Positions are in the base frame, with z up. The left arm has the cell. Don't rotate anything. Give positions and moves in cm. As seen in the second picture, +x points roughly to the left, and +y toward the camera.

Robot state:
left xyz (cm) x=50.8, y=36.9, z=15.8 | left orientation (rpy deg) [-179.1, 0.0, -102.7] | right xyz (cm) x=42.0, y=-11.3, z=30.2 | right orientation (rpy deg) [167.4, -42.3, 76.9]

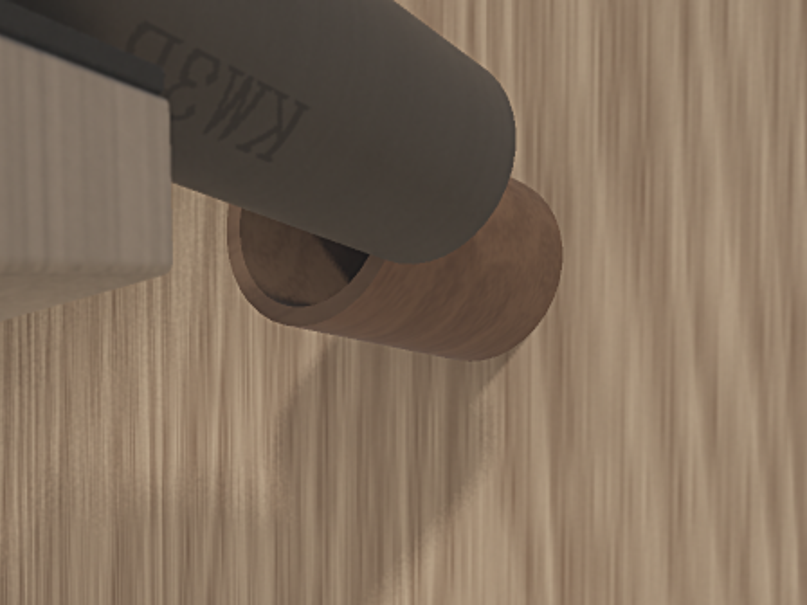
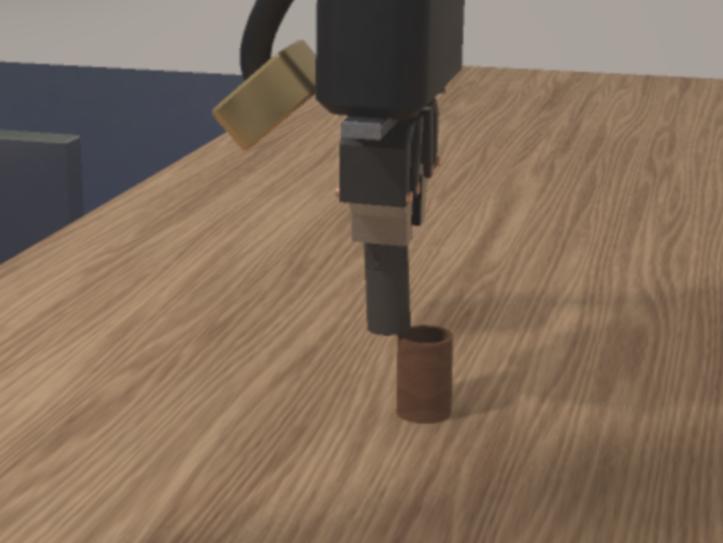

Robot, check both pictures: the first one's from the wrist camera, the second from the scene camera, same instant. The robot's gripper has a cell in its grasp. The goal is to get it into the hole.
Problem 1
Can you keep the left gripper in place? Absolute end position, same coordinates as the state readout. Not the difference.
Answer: x=50.8, y=36.9, z=15.8
